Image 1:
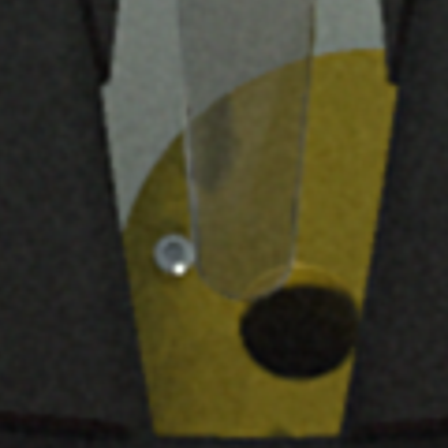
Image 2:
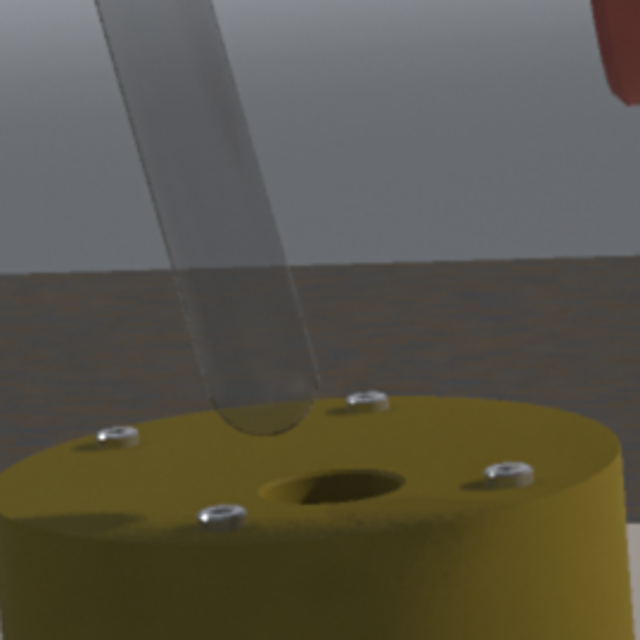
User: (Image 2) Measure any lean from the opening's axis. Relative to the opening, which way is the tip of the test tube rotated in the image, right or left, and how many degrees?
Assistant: Right, 11 degrees
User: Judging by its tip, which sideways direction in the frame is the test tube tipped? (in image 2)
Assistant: Right
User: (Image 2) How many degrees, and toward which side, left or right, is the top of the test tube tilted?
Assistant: 11 degrees, left
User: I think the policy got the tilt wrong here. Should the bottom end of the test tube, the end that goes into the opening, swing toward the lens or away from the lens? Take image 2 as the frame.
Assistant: away
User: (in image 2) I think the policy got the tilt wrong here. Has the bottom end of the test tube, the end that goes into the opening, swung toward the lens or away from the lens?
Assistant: toward
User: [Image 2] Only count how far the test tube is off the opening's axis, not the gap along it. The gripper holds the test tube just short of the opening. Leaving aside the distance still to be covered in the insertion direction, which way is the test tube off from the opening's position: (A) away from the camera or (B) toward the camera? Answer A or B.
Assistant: B
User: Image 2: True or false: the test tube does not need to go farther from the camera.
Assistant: False
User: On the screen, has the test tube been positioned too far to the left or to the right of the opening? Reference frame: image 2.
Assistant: It has been positioned too far to the left.
